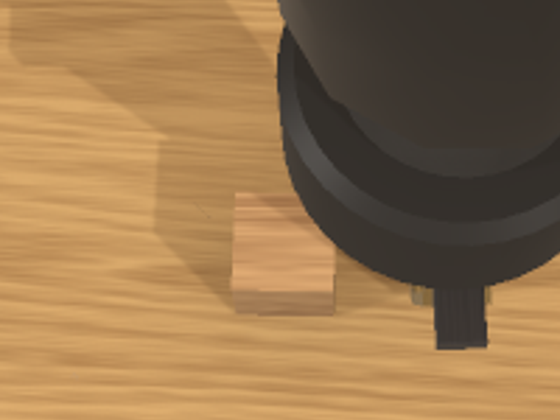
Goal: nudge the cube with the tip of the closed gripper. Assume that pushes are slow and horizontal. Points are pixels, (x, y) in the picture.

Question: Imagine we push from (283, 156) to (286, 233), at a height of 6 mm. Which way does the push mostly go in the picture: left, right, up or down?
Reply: down

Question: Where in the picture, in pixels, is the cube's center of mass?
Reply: (285, 255)

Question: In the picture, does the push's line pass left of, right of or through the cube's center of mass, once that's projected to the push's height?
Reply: Through it

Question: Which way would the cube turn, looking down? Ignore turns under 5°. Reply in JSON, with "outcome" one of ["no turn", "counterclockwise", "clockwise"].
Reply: {"outcome": "no turn"}
